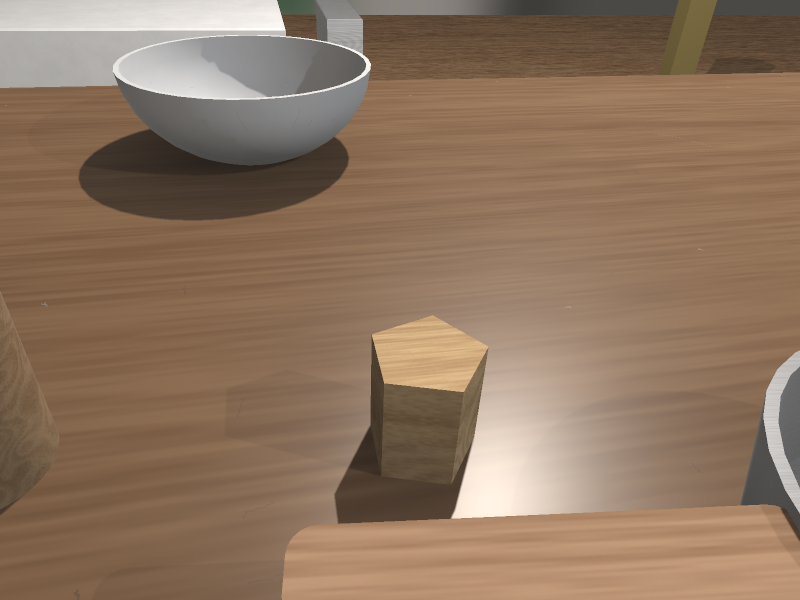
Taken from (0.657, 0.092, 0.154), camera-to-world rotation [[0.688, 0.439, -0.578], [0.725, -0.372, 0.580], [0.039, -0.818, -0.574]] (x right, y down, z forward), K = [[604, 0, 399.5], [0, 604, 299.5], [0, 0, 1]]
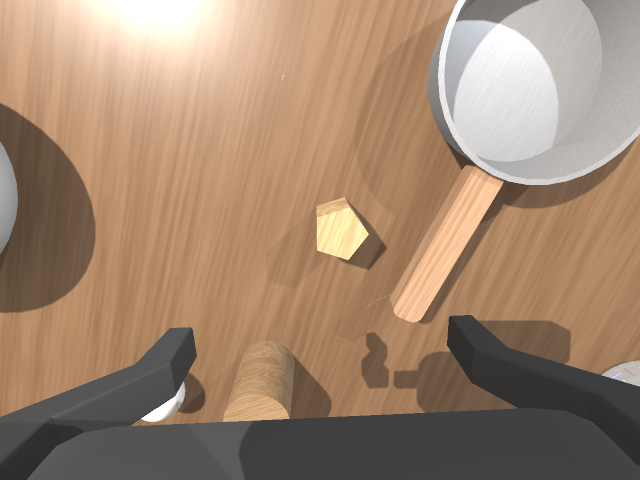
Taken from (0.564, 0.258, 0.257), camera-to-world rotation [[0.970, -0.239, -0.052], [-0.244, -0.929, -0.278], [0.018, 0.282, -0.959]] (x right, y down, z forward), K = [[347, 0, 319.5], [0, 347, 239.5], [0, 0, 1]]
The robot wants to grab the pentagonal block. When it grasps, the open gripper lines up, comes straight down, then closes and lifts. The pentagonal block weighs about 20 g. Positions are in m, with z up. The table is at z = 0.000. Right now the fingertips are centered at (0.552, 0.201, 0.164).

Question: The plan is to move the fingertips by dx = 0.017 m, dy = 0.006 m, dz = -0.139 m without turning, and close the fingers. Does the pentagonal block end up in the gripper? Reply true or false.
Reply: true

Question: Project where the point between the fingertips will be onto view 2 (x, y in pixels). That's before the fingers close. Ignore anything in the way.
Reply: (339, 211)

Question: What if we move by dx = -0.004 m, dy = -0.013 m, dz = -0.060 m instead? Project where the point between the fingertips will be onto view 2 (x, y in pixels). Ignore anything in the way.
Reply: (317, 293)

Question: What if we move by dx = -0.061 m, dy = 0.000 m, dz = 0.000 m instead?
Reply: (133, 380)

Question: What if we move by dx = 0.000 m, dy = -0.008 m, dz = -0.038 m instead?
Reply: (324, 302)

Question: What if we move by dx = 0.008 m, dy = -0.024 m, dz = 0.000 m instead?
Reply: (363, 394)

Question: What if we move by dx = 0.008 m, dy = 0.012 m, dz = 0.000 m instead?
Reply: (337, 297)

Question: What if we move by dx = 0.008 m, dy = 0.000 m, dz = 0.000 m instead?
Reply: (346, 331)

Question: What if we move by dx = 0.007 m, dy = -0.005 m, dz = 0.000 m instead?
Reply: (346, 345)

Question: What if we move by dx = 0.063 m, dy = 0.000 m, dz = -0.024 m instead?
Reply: (490, 261)
